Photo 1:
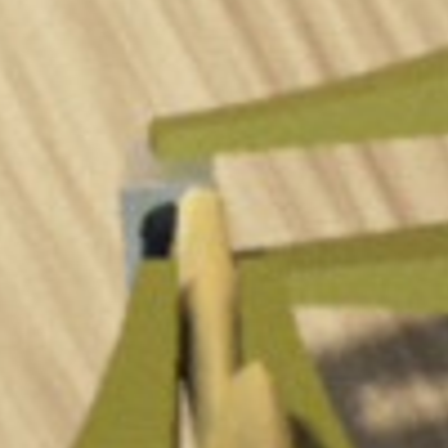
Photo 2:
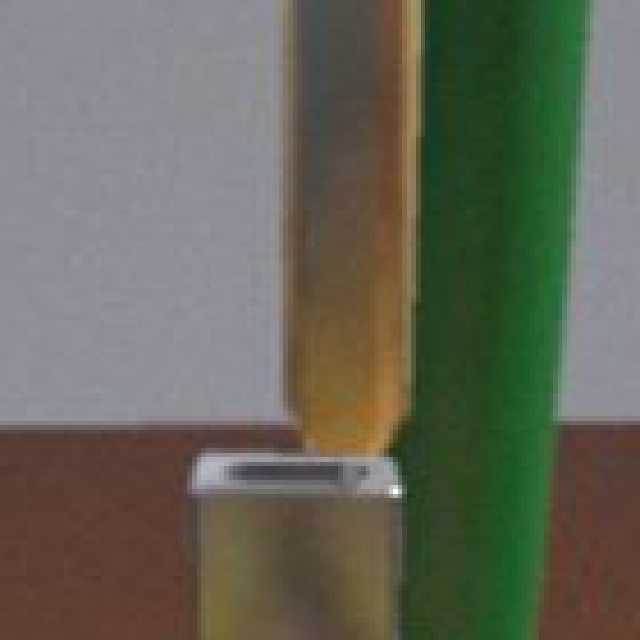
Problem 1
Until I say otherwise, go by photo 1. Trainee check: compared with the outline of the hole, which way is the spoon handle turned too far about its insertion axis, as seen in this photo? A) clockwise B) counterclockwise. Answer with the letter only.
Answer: A

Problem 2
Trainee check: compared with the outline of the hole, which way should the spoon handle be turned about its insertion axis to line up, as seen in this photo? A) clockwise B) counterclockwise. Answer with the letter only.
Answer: B

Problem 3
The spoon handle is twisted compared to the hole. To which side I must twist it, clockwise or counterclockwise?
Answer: Counterclockwise

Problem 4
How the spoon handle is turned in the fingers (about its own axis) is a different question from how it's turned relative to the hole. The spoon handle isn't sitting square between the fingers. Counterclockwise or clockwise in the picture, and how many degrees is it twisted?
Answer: Clockwise, 9°

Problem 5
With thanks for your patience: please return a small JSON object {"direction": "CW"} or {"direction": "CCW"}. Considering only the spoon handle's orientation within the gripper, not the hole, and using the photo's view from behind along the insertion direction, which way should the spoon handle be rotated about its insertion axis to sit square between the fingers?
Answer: {"direction": "CCW"}

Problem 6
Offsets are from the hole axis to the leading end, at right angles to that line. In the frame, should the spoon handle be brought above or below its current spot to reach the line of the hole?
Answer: Below

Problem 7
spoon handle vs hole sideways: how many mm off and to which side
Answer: 4 mm, right

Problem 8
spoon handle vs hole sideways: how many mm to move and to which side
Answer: 4 mm, left

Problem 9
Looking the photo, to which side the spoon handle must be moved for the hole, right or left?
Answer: Left
